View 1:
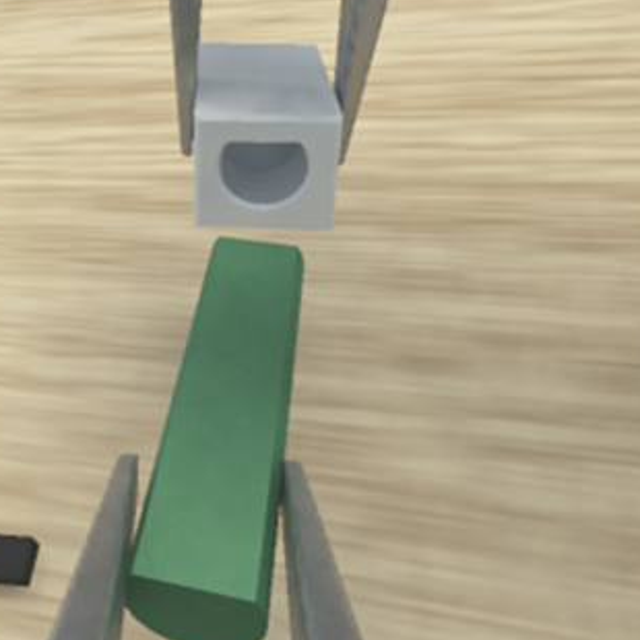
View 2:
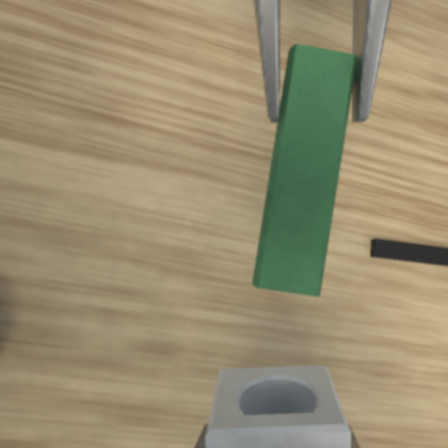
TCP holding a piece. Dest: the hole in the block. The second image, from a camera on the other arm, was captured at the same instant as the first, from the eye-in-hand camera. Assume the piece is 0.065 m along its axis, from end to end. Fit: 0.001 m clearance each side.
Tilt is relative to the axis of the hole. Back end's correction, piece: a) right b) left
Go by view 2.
b
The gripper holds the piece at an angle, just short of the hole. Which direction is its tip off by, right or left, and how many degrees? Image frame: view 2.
Left, 9.3 degrees
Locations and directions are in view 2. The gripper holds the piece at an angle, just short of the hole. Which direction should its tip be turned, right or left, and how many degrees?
Right, 9.3 degrees
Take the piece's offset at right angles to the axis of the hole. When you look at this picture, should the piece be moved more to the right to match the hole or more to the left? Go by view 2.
left
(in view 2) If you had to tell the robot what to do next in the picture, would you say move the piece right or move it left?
I'd say move it left.
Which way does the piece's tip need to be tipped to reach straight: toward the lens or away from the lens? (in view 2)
Away from the lens, by 7.1°.
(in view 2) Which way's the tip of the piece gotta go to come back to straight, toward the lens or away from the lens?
Away
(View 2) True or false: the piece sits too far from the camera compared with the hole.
True
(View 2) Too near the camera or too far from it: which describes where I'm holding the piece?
Too far from it.
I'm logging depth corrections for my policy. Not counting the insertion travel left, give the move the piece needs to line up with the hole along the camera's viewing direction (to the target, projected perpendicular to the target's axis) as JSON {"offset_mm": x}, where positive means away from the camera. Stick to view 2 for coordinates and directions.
{"offset_mm": -6.1}
